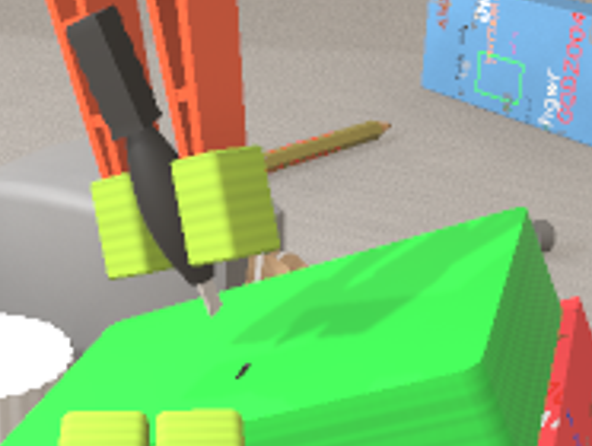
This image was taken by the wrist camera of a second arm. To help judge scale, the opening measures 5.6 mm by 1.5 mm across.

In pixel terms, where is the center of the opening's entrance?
(243, 370)
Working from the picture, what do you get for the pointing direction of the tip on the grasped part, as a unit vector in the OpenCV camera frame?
[0.39, 0.88, 0.26]
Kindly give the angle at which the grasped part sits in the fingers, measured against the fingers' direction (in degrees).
17°
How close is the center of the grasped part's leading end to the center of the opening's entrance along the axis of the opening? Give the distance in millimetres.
10.8 mm
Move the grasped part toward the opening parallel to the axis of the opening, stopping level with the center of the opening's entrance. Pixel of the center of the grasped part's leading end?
(240, 366)
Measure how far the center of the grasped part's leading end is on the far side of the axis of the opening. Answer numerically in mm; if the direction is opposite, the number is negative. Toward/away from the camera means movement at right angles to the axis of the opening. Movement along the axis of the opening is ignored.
2.5
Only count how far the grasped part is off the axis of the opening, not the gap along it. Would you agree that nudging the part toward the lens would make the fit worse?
No
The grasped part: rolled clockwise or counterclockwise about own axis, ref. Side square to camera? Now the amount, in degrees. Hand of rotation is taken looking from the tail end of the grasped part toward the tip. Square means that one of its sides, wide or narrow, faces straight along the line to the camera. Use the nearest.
Can't tell exactly from this view: probably between 35° clockwise and 14° counterclockwise. A closer look or another angle would help.
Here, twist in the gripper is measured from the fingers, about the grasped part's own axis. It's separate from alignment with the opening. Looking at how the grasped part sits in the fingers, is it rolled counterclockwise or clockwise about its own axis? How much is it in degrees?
Can't tell exactly from this view: probably between 11° counterclockwise and 60° counterclockwise. I'd look again from closer, or from another side.
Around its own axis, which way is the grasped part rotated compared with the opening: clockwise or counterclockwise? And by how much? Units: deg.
Hard to tell from this view: somewhere between 30° clockwise and 20° counterclockwise. I'd look again from closer, or from another side.
